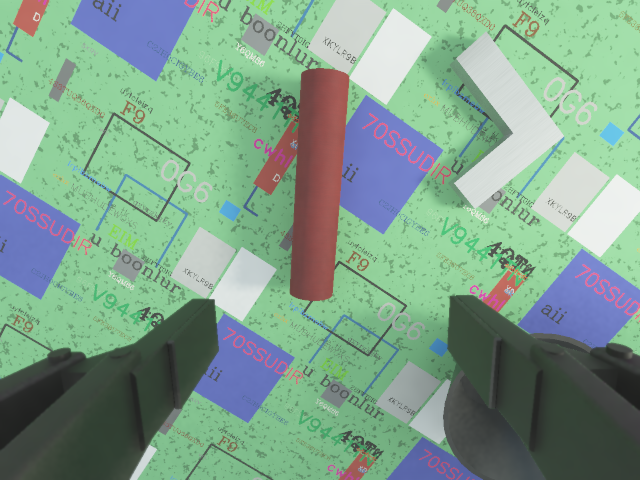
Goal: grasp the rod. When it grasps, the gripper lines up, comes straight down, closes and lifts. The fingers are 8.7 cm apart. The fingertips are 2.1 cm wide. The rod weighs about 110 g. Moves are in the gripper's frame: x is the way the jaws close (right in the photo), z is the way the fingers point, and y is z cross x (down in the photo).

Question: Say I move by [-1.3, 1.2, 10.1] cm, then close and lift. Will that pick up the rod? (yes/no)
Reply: no

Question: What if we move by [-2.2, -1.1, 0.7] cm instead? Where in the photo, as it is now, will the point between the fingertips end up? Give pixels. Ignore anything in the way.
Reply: [275, 291]

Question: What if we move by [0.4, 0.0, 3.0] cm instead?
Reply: [339, 296]

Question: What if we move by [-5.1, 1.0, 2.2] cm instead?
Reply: [218, 325]

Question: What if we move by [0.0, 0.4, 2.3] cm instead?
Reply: [332, 309]
